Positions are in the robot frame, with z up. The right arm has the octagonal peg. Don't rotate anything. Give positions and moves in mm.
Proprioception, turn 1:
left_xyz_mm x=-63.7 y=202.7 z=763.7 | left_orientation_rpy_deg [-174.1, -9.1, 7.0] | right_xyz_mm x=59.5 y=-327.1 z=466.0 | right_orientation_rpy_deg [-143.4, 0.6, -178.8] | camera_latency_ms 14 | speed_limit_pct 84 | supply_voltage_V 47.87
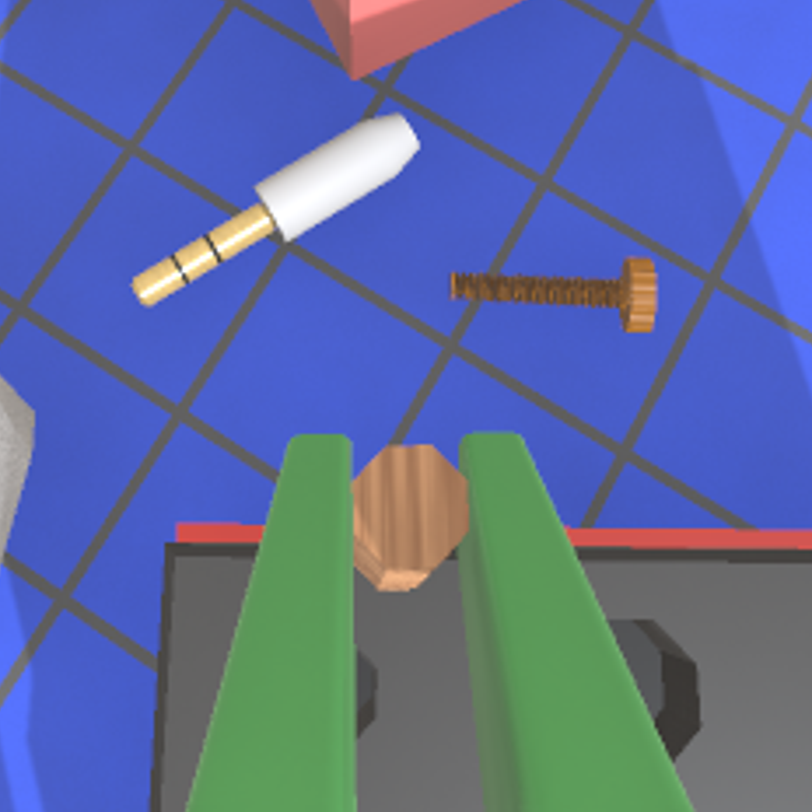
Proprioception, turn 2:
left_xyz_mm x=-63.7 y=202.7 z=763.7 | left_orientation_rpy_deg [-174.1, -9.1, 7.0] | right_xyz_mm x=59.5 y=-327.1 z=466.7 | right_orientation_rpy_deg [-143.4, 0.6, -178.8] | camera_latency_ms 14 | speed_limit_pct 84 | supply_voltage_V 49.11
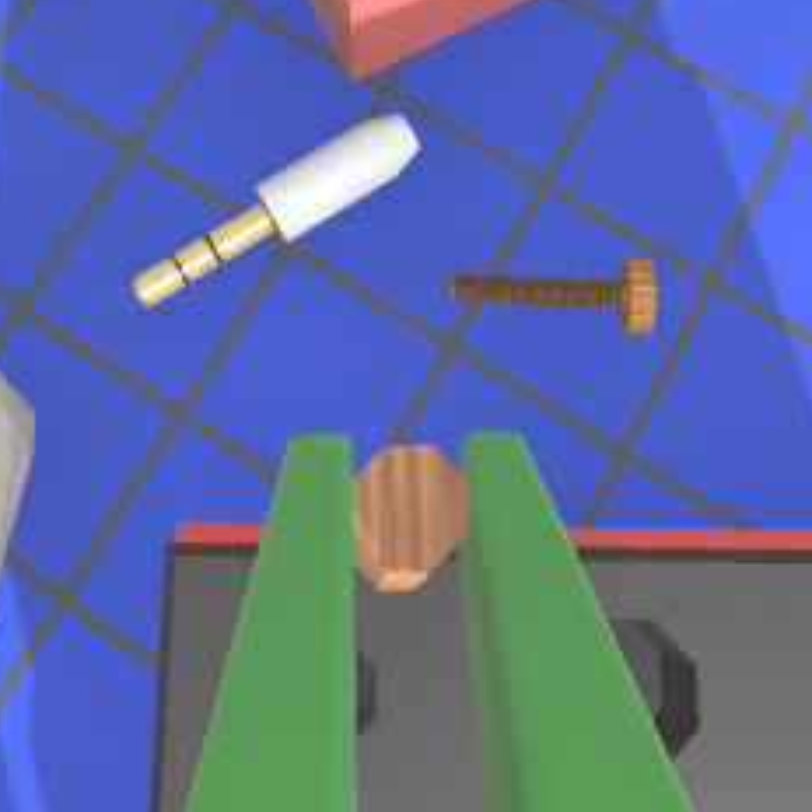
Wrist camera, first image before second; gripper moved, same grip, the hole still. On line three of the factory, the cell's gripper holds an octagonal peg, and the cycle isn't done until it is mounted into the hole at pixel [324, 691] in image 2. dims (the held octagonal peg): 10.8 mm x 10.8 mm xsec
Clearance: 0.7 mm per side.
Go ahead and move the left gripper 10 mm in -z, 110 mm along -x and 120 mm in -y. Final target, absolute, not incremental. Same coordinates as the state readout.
x=-173.7 y=82.7 z=753.7
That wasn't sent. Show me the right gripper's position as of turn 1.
x=59.5 y=-327.1 z=466.0
